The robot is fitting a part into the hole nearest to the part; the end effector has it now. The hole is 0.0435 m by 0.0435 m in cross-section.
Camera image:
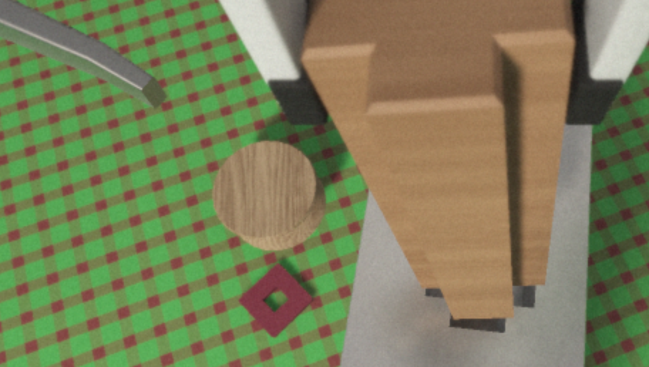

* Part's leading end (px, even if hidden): [482, 260]
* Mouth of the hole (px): [482, 275]
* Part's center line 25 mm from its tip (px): [477, 233]
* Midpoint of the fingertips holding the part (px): [445, 83]
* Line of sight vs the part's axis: 19.5°
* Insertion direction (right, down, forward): [0.00, 0.33, 0.95]
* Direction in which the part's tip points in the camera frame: [0.12, 0.43, 0.90]
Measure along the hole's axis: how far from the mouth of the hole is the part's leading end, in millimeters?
Unclear when looking along the axis: probably 19 to 44 mm. A look from the side would help.
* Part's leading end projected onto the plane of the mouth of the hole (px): [477, 277]
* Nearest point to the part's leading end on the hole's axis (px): [487, 257]
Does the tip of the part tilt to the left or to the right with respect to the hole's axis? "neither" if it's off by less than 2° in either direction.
Right
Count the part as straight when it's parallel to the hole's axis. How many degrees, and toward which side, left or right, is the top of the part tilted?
6.7 degrees, left
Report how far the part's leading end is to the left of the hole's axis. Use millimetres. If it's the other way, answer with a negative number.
1.7
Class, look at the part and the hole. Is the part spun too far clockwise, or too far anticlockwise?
anticlockwise
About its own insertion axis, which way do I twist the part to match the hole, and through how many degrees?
Clockwise, through 6.4 degrees.
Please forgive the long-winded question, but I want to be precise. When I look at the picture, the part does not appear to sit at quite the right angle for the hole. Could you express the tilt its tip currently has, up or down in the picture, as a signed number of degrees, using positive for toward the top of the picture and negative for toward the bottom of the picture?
-6.5°
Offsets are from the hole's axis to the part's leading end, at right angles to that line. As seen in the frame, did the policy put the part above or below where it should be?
Below
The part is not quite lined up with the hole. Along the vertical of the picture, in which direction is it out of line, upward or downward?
Downward
